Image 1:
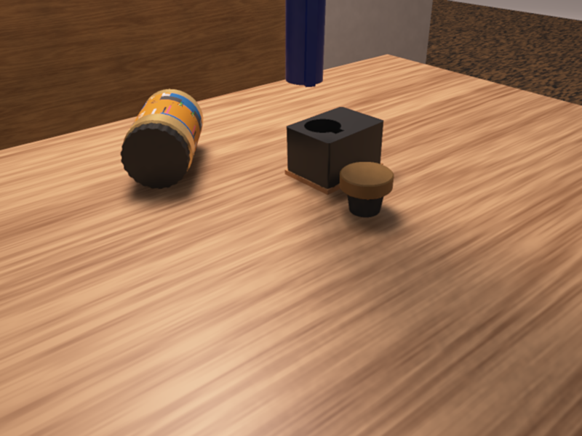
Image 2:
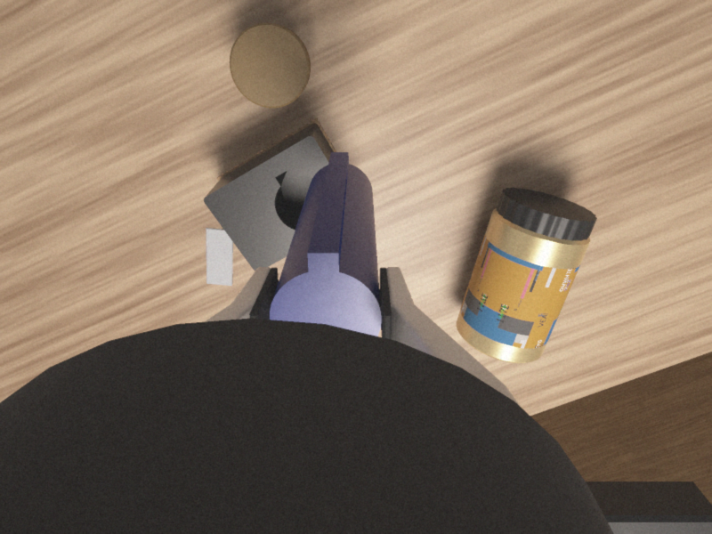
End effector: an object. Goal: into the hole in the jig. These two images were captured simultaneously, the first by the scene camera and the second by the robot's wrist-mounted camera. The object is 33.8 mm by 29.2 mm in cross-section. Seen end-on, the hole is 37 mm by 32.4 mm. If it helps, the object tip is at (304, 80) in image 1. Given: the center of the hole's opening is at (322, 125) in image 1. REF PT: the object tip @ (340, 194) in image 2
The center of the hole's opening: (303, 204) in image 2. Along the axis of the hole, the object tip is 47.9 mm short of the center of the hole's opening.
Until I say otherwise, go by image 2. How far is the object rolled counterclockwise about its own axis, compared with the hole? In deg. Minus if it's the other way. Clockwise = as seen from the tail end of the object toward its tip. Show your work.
Across its tip, its midline runs from (308, 194) to (372, 194)
Matched to the hole, that would run from (313, 209) to (368, 179)
So it's rolled about 29° clockwise
Answer: -29
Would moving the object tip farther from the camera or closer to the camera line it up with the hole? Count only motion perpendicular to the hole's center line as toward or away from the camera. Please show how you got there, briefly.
Image 2: tip at (340, 194), hole at (303, 204)
Image 1: tip at (304, 80), hole at (322, 125)
Let g be the gap along the axis, d the offset away from image 2's camera, and s the offset to the right in image 2
s ≈ 17.5 mm
In image 2 it looks -8.6 mm out along the axis: 0.32 g + 0.94 d - 0.09 s = -8.6
In image 1 it looks 35.1 mm out along the axis: 0.93 g + 0.37 d - 0.04 s = 35.1
Solving: g = 48.0 mm, d = -23.8 mm
Answer: farther
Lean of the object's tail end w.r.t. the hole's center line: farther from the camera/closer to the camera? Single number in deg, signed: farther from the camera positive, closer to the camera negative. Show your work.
If it were straight, the object would be seen about 17° from end-on
It's seen about 18° from end-on
Its tail end leans 18 - 17 = 1° farther from the camera, so its tip points closer to the camera
Answer: 1
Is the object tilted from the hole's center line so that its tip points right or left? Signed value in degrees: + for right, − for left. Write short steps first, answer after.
Tip at (340, 194)
50 mm back along its center line: (335, 236)
If it were straight, that would be at (339, 234)
The difference has a component of 3.9 px left
At about 2.75 px/mm, that's 3.9 / 2.75 = 1.4 mm
Its tail end leans asin(1.4 / 50) = 2° that way, so its tip points right
Answer: 2
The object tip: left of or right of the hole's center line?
right
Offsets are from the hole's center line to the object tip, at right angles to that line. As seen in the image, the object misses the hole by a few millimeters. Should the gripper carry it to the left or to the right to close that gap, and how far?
To the left, 17.5 mm
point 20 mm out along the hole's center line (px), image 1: (322, 103)
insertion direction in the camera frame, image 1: [0.02, 0.85, 0.53]
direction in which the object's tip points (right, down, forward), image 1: [-0.01, 0.86, 0.51]
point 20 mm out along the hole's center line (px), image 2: (301, 216)
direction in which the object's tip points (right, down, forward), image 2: [0.00, -0.43, 0.90]
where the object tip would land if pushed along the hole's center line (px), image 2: (341, 168)
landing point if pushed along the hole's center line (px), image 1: (304, 137)
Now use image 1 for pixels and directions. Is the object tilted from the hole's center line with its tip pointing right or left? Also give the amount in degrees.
left, 2°
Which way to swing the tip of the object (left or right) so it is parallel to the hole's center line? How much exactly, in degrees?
right, 2°
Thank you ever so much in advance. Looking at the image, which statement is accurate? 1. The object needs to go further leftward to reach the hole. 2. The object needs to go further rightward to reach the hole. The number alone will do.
2
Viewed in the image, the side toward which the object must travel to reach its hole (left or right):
Right
